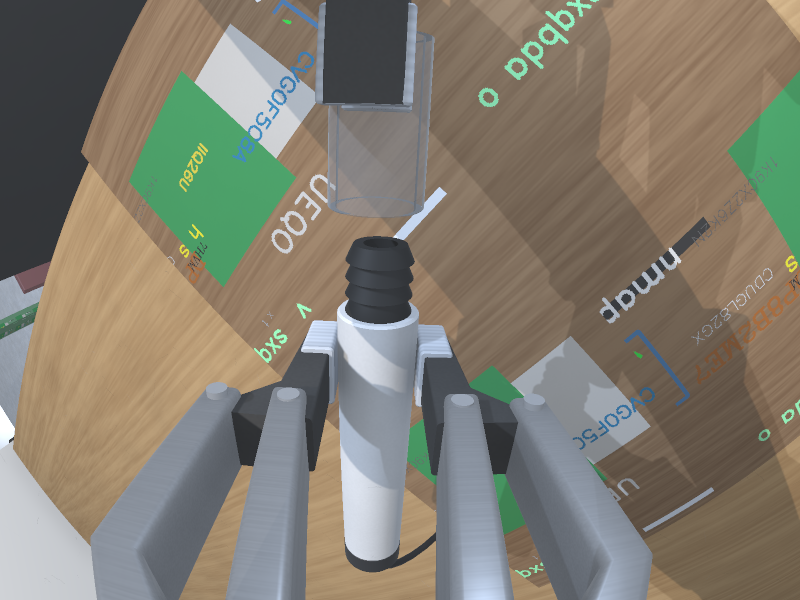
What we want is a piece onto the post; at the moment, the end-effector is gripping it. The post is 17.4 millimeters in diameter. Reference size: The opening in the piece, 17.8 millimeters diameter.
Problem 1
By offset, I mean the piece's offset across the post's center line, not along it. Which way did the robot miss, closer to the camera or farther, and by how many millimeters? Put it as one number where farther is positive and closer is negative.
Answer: -8 mm
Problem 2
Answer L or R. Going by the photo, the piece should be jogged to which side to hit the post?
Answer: R
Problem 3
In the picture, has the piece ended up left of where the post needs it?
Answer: Yes
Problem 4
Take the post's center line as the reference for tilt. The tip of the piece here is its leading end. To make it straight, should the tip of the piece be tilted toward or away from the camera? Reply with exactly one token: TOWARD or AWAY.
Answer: TOWARD
